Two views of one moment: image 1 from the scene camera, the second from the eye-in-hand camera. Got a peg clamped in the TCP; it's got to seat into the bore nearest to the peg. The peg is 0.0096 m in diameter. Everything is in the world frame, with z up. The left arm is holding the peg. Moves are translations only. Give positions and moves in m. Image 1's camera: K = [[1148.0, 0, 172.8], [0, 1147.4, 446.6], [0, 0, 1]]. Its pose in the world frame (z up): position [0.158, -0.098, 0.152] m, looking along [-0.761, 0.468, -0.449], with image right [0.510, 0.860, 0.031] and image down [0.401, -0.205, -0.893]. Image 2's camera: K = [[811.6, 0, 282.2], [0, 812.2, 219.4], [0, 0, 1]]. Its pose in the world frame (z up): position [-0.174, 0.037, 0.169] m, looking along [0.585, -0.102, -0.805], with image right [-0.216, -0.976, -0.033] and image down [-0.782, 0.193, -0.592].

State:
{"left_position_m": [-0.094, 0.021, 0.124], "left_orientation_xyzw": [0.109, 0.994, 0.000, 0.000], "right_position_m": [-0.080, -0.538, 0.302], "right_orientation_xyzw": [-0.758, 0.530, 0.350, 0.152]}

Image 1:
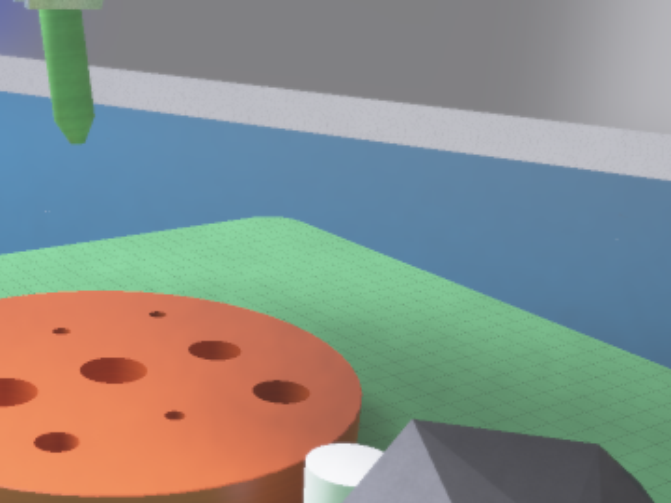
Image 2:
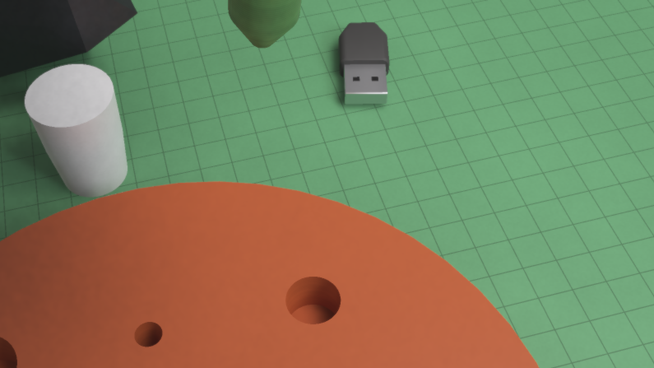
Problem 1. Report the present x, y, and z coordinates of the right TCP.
[-0.080, -0.538, 0.302]
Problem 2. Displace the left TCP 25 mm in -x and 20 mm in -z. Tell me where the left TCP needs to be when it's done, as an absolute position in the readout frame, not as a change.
[-0.119, 0.021, 0.104]
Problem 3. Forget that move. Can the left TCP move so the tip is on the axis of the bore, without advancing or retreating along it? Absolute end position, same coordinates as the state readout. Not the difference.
[-0.092, 0.013, 0.124]
